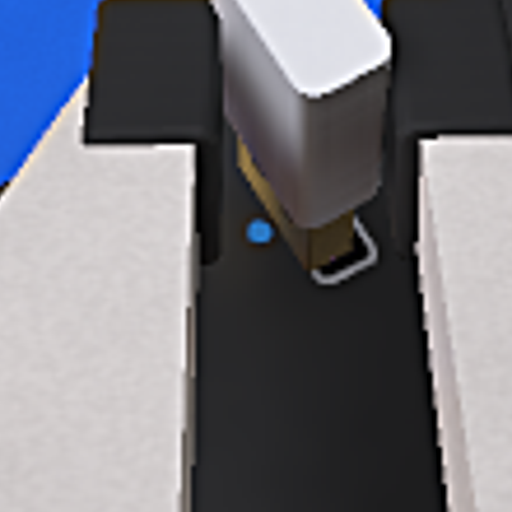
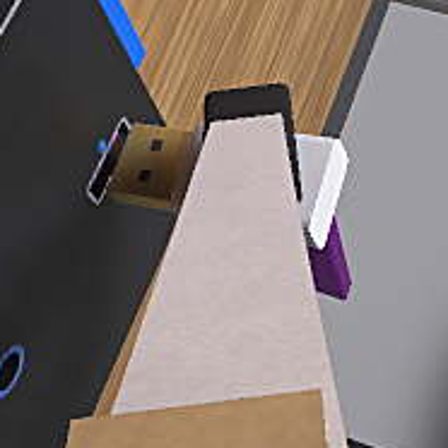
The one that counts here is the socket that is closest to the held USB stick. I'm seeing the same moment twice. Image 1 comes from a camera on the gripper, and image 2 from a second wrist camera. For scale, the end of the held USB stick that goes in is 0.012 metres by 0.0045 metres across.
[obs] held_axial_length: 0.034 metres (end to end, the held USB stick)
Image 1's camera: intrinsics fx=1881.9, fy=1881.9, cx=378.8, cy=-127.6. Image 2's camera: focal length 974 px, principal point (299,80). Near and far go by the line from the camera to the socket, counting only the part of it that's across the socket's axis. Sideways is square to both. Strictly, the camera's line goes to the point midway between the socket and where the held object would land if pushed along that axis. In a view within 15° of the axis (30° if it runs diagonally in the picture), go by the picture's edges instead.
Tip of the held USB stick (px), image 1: (294,206)
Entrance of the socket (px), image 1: (310,208)
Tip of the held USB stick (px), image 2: (124,162)
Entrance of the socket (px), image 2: (110,160)
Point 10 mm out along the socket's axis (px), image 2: (166,177)
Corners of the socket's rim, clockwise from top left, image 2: (122,119), (131,133), (98,201), (88,189)
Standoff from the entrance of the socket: 3.7 mm
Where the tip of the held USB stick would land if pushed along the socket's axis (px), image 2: (104,155)
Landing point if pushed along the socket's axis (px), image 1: (286,225)

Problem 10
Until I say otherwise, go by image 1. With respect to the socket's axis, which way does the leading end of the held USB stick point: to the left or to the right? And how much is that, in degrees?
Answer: Right, 9 degrees

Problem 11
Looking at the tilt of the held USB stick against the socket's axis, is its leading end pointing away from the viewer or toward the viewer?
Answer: Away

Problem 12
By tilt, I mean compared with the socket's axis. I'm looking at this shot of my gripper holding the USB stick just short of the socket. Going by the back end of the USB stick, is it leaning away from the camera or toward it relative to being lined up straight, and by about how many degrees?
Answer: Toward the camera, 5°

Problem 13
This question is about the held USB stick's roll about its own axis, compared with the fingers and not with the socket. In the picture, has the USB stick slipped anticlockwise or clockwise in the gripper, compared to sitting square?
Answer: anticlockwise

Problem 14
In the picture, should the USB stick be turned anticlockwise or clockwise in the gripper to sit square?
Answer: clockwise

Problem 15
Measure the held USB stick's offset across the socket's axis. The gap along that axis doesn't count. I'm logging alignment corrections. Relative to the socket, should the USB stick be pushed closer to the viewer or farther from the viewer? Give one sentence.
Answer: It should be pushed farther from the viewer.

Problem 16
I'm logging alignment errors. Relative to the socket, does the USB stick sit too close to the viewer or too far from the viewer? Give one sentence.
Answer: It sits too close to the viewer.

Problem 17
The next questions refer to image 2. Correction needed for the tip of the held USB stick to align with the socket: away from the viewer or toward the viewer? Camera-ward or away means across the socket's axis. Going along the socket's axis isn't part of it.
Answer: Away

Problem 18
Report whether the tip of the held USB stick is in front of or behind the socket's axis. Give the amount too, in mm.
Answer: In front, 2.8 mm
